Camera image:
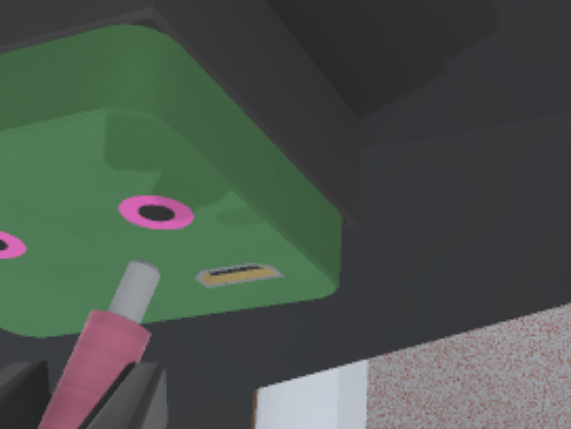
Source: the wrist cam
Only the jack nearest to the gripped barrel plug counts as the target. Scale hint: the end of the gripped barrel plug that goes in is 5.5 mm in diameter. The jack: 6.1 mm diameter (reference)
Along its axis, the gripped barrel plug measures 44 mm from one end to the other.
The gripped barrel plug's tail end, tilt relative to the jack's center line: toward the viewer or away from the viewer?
away

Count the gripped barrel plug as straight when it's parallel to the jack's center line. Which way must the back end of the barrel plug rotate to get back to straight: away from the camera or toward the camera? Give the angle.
Toward the camera, 7°

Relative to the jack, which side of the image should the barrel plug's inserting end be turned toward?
Left

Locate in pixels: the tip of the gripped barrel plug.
(147, 265)

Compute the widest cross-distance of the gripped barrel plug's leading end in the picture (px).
24 px

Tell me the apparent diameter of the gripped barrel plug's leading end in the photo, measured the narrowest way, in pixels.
6 px

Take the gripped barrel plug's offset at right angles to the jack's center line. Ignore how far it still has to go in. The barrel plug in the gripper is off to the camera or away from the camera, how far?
Away from the camera, 6 mm.

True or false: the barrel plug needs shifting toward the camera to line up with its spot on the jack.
True

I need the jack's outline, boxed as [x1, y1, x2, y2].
[137, 204, 175, 221]

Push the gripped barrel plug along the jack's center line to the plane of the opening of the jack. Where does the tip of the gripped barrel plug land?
(151, 228)

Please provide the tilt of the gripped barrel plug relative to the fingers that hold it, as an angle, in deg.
58°

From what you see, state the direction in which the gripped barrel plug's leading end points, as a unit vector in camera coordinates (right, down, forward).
[0.31, -0.90, 0.31]

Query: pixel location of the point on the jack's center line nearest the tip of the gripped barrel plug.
(152, 250)

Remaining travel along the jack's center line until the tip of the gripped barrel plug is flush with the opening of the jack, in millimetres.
7 mm

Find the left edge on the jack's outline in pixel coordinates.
(137, 210)

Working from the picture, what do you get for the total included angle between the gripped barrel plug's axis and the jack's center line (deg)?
17°
